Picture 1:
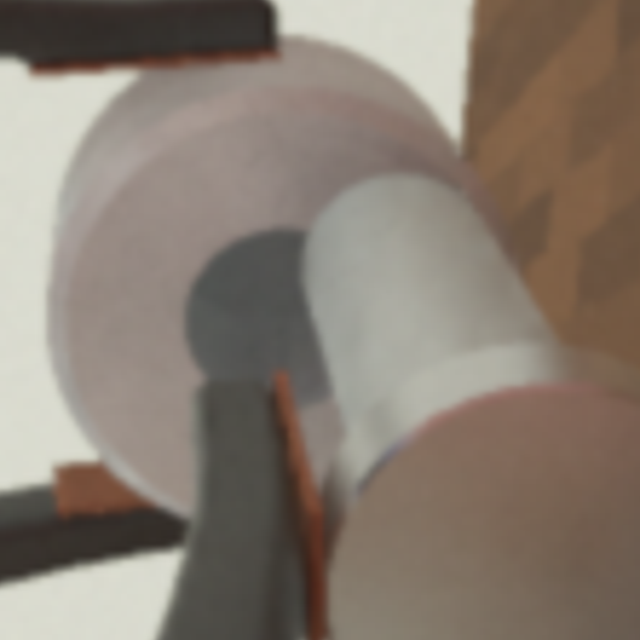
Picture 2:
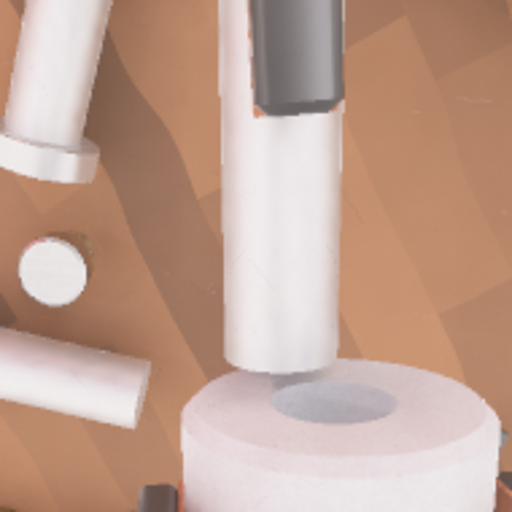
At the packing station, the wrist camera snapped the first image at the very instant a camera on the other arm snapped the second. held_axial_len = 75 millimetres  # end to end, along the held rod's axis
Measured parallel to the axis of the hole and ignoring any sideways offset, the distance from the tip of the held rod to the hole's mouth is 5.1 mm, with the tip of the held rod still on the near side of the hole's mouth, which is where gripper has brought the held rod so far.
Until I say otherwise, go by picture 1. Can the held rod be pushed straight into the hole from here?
Not yet. Shift the held rod 14.7 mm left and 4.0 mm to the far side. Then guide it straight in.
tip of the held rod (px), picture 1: (397,265)
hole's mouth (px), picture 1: (281,321)
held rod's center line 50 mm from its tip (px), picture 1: (481,451)
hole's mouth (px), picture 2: (333,401)
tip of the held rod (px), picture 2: (280,355)
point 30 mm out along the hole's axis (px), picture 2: (337,236)
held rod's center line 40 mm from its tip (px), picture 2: (281,143)
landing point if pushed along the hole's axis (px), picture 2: (280,380)
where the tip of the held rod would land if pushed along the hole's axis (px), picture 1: (390,251)
